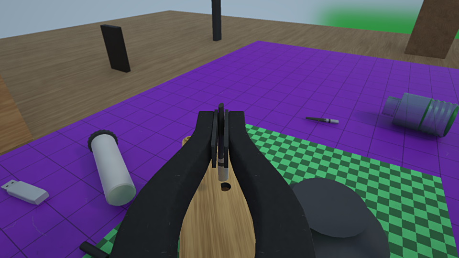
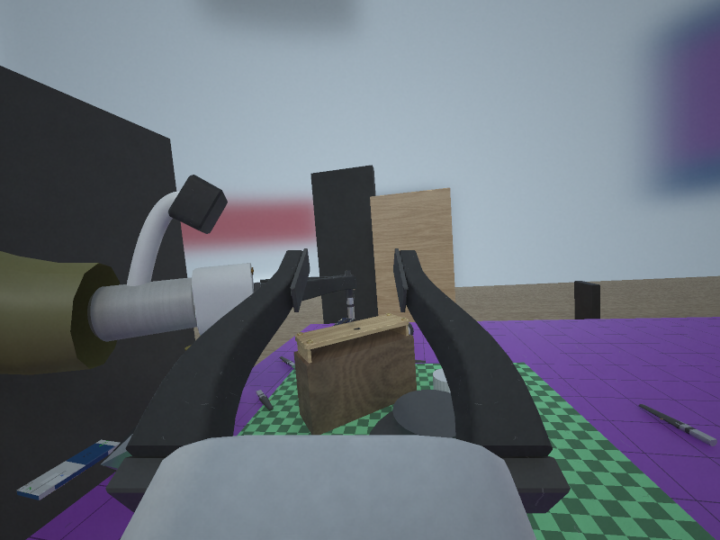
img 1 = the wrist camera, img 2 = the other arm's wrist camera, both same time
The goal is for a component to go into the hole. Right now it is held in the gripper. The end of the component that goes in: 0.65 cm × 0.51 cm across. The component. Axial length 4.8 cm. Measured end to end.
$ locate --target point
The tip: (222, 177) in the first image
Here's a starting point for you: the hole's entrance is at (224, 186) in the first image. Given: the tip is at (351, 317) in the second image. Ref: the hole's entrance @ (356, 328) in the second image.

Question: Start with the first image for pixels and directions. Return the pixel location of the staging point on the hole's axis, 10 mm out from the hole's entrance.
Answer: (224, 174)
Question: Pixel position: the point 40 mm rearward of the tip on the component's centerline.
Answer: (221, 118)
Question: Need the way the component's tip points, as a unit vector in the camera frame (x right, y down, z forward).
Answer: [0.00, 0.84, 0.54]
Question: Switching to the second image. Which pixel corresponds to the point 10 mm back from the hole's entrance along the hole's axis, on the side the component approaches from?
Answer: (356, 319)
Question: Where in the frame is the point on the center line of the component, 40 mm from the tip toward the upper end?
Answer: (348, 278)
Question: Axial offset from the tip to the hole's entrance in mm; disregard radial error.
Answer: 11.7 mm
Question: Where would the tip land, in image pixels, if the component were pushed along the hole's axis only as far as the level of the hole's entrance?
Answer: (352, 329)
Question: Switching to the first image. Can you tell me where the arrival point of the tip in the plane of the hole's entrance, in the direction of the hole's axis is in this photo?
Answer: (222, 192)
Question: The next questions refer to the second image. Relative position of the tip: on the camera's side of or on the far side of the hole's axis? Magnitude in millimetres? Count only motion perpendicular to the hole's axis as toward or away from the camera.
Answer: Camera's side, 0.3 mm
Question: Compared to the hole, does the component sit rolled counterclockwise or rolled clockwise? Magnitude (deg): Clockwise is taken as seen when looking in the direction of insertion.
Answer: Hard to tell from this view: somewhere between 31.0° clockwise and 1.0° clockwise. I'd look again from closer, or from another side.
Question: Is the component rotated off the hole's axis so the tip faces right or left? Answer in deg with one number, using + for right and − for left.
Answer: 0.0
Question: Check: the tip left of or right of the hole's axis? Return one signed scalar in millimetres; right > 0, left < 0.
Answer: -4.5
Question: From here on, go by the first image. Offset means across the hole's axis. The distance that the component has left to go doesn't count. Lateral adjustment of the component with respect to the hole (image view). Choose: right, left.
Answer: Right
